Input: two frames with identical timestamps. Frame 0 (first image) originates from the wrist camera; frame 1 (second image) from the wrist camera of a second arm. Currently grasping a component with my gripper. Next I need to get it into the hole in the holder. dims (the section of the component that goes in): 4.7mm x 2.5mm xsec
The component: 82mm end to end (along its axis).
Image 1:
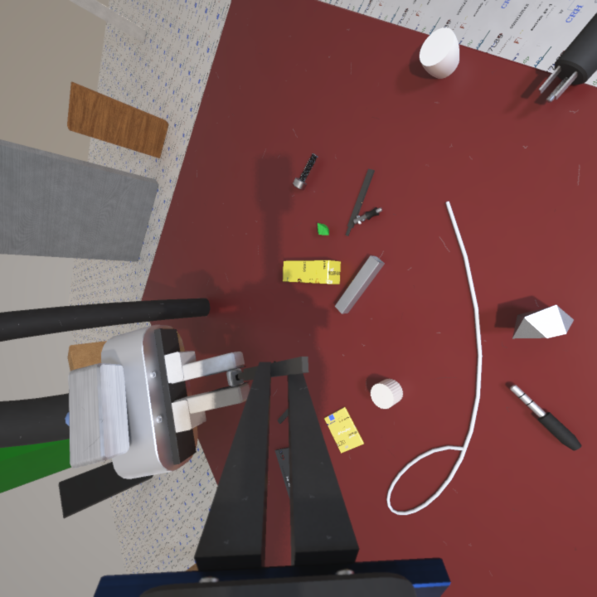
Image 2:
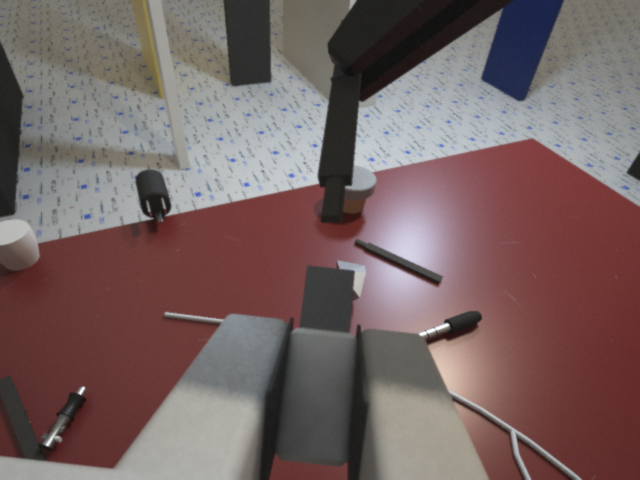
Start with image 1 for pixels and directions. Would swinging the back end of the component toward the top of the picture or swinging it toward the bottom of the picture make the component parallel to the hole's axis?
down
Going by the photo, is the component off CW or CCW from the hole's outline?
It's off 13° CW.
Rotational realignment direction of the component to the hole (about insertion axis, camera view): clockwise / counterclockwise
counterclockwise
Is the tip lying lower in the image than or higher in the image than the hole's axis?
higher
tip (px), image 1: (239, 375)
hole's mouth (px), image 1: (237, 377)
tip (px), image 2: (330, 219)
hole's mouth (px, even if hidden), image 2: (330, 273)
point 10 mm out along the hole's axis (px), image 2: (335, 227)
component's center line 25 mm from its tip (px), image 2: (339, 140)
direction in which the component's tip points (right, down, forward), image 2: [-0.10, 0.80, -0.59]
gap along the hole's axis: 11.9 mm
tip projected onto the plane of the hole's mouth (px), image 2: (324, 272)
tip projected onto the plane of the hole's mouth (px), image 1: (237, 375)
